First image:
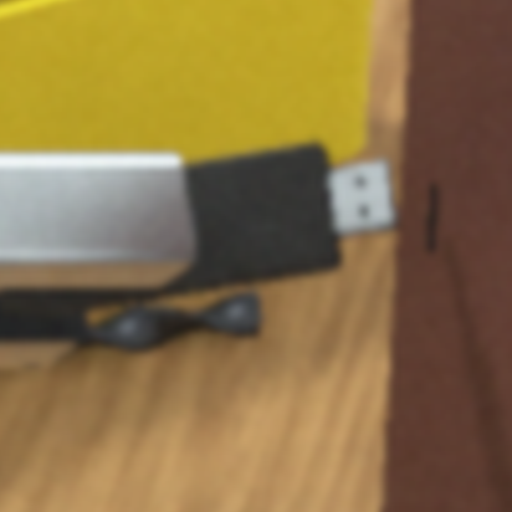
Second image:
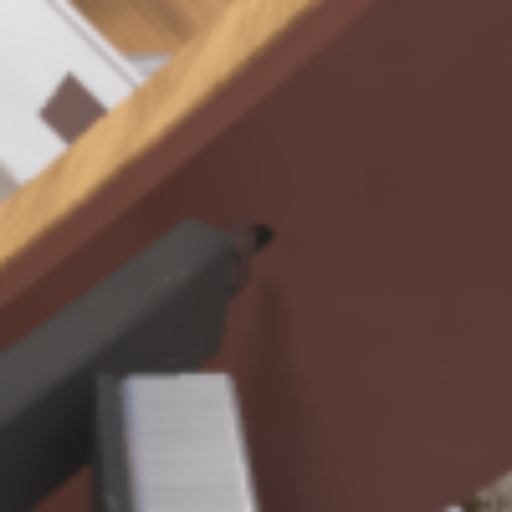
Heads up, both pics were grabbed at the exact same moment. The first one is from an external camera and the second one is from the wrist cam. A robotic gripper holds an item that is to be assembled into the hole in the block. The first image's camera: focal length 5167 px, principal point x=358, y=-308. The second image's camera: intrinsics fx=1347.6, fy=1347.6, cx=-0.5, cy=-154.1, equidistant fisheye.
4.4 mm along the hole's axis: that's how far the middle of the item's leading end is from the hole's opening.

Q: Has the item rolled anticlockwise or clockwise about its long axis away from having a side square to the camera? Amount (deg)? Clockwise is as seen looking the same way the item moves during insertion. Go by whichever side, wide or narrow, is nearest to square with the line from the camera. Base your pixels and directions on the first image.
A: Hard to tell from this view: somewhere between 1° anticlockwise and 35° anticlockwise. A closer look or another angle would help.
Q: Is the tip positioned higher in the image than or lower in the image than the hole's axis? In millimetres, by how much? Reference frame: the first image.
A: higher, 3 mm
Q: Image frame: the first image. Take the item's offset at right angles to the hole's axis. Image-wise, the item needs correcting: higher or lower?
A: Lower
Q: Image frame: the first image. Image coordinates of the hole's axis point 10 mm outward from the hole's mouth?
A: x=349, y=223
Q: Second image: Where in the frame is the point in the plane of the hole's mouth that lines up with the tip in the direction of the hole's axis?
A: x=246, y=228
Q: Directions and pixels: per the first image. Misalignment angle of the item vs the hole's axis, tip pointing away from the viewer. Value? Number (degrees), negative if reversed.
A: -27
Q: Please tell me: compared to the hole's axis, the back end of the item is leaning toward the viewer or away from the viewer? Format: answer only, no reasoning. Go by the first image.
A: away
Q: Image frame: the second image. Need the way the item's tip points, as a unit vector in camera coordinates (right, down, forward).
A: [0.65, -0.21, 0.73]
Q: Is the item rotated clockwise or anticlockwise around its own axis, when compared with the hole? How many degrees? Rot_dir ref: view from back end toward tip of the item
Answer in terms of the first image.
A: anticlockwise, 40°
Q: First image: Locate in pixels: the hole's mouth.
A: x=432, y=218
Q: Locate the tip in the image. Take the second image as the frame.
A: x=242, y=254
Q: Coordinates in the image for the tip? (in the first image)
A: x=392, y=195
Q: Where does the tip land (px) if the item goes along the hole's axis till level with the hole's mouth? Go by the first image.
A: x=429, y=192
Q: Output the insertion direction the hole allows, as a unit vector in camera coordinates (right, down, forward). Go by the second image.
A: [0.24, -0.34, 0.91]
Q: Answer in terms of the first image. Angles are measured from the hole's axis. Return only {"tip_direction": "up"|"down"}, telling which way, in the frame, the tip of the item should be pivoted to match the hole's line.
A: {"tip_direction": "down"}
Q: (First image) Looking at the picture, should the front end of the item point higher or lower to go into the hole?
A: lower
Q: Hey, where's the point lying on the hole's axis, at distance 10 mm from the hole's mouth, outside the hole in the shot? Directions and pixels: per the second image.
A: x=230, y=311
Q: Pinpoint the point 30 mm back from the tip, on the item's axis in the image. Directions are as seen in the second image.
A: x=53, y=405
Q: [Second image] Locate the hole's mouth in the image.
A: x=240, y=250
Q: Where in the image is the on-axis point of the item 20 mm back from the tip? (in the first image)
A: x=222, y=223
